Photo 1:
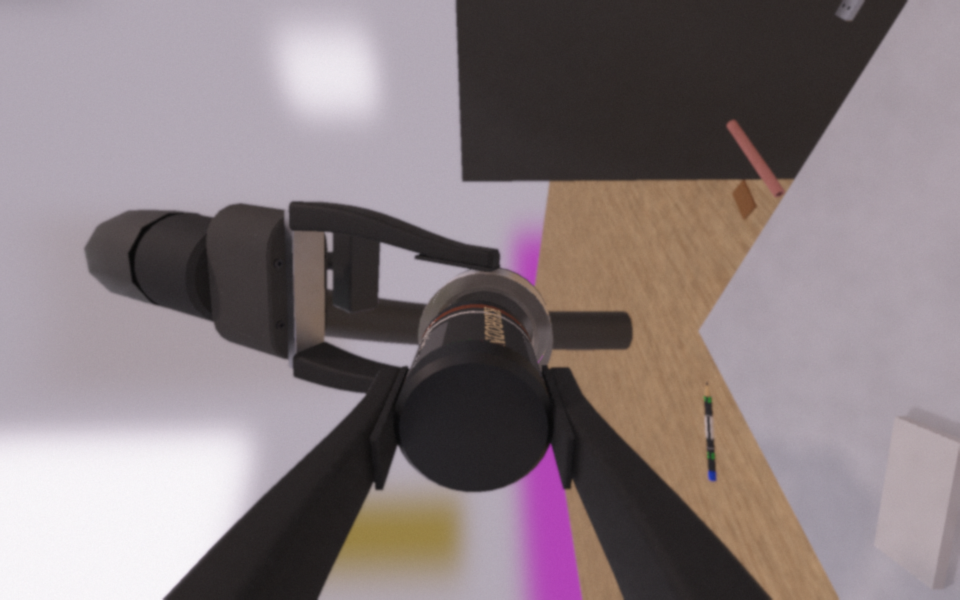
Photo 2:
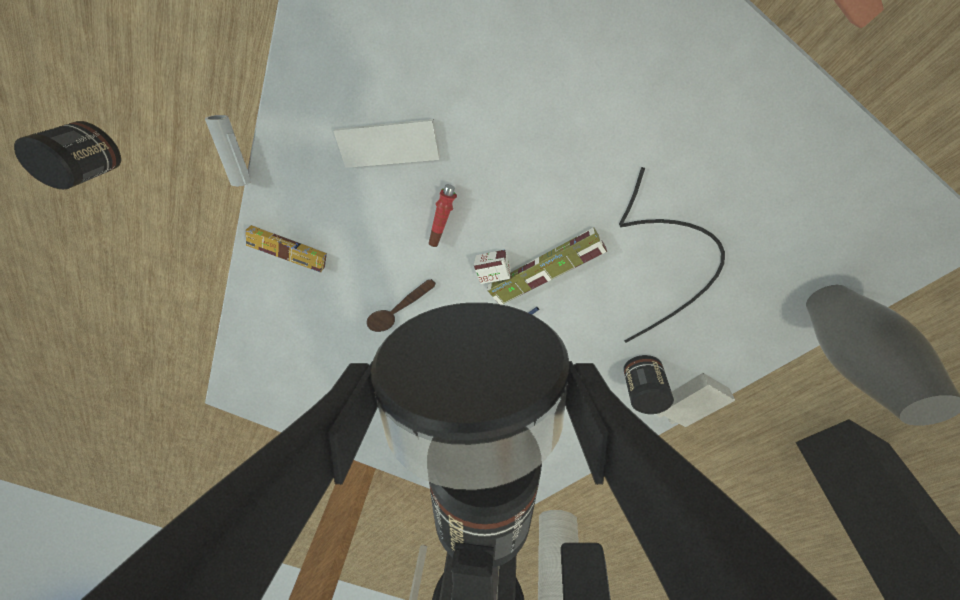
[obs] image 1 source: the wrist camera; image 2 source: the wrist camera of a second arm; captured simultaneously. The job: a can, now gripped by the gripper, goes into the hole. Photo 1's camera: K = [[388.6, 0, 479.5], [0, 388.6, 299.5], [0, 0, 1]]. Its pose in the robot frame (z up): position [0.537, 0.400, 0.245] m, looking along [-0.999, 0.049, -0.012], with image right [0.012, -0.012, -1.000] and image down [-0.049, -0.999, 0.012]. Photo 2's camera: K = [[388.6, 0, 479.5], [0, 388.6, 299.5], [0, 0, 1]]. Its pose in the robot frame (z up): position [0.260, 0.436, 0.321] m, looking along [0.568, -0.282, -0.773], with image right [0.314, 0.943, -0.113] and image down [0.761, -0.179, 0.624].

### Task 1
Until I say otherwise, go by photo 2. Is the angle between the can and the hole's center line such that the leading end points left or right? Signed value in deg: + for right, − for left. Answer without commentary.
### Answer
+3
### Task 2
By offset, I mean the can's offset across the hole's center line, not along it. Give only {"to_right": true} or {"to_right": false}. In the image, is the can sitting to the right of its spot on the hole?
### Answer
{"to_right": true}
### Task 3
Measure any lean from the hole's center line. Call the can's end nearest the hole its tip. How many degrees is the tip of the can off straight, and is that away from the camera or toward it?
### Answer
7°, toward the camera
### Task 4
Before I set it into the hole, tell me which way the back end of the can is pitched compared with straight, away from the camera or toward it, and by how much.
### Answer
Away from the camera by 7°
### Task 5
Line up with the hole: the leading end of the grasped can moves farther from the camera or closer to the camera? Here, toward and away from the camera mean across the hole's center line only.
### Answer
farther
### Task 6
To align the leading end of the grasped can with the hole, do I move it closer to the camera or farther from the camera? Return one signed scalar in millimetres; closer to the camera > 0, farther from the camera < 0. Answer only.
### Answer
-1.3
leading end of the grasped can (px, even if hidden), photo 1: (476, 351)
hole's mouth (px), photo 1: (484, 340)
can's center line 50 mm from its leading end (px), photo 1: (473, 427)
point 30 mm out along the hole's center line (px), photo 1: (475, 365)
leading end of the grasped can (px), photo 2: (484, 453)
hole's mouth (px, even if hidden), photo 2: (473, 407)
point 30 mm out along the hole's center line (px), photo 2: (477, 463)
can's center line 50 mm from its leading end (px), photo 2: (482, 514)
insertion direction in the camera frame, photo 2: [-0.04, -0.86, -0.52]
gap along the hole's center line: 22.6 mm
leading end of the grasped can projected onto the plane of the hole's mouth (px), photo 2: (481, 409)
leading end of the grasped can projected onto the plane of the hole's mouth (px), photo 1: (482, 334)
